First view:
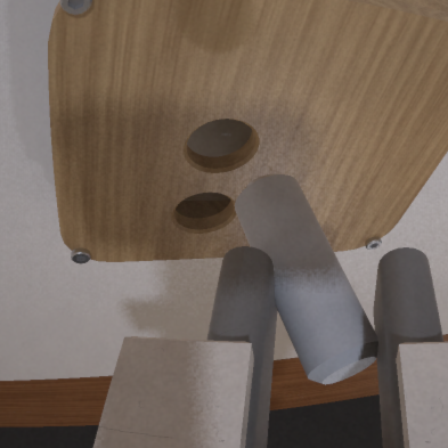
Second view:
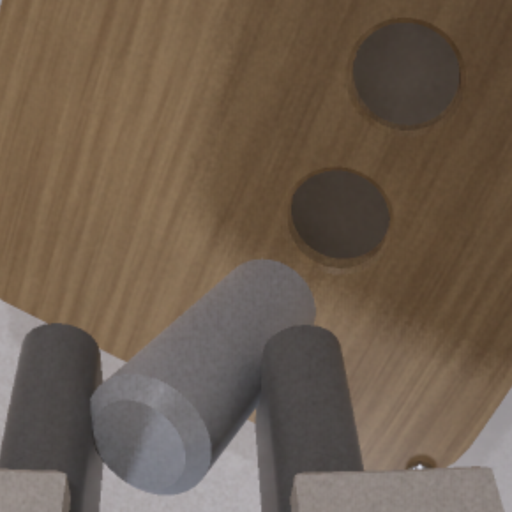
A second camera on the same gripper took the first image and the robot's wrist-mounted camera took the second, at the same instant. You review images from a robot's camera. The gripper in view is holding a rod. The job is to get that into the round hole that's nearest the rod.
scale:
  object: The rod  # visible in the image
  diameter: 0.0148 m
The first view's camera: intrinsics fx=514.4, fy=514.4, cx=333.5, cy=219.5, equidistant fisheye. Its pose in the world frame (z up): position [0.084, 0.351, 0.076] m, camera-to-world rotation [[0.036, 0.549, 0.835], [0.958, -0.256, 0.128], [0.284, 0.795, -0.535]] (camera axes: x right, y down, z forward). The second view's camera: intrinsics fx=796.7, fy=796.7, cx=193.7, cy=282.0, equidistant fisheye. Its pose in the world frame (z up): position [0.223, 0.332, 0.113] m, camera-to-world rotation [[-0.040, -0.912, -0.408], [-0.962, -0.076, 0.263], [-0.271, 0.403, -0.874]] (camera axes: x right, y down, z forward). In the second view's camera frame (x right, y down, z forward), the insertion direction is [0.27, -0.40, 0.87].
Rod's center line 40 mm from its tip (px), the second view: (150, 432)

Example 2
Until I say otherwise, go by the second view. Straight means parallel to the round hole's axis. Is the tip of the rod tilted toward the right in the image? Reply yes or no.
yes
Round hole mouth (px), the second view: (337, 222)
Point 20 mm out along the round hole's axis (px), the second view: (322, 267)
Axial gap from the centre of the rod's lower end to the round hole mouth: 0.021 m

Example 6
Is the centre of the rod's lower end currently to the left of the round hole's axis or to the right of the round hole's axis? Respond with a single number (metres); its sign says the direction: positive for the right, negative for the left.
-0.005

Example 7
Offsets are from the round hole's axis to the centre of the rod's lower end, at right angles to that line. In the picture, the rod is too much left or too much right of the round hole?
Too much left
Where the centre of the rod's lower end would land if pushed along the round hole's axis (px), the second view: (294, 250)

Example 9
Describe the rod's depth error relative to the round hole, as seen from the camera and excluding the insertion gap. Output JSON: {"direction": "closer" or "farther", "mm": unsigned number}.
{"direction": "farther", "mm": 8}

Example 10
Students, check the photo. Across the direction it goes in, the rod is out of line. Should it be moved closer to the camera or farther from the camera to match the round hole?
Closer
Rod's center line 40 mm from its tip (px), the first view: (342, 357)
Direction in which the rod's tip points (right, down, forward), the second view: [0.40, -0.33, 0.85]
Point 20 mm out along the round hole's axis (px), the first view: (235, 210)
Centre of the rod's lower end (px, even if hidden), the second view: (271, 302)
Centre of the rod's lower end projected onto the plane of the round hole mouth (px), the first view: (246, 124)
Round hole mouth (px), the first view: (221, 147)
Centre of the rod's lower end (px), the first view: (264, 190)

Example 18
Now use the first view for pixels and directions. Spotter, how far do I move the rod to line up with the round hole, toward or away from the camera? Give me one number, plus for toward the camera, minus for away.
-6 mm

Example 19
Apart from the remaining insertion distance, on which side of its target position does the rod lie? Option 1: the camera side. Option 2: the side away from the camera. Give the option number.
1
